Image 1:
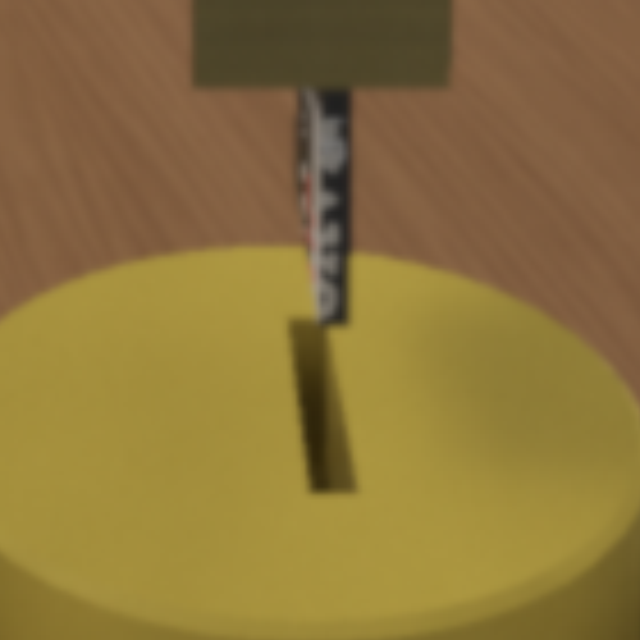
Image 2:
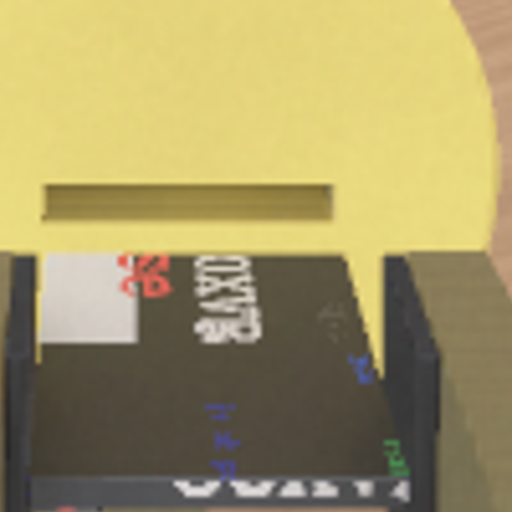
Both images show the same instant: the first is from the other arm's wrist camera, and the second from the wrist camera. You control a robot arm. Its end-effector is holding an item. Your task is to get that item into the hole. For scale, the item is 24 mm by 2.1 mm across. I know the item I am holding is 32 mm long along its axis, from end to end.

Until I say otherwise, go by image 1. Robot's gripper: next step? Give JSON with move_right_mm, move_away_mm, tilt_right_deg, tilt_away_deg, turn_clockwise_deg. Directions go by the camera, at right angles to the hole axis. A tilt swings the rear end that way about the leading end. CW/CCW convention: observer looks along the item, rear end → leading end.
{"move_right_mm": 0.0, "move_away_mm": 0.0, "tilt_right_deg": 0, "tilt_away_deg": 0, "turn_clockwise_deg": 0}
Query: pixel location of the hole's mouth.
[319, 397]
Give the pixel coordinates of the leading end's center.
[320, 252]
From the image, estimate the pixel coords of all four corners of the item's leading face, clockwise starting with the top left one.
[295, 188], [320, 188], [350, 329], [319, 329]
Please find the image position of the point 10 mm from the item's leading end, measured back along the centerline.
[321, 123]
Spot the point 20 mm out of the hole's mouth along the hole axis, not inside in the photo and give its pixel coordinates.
[321, 143]
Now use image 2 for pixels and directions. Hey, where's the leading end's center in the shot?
[195, 264]
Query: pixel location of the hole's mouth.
[188, 204]
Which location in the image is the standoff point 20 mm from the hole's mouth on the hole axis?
[200, 315]
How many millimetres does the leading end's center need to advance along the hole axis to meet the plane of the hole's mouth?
11.5 mm
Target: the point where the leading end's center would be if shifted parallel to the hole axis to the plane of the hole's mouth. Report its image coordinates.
[188, 204]
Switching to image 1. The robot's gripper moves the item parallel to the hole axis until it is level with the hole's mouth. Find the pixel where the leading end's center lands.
[319, 397]
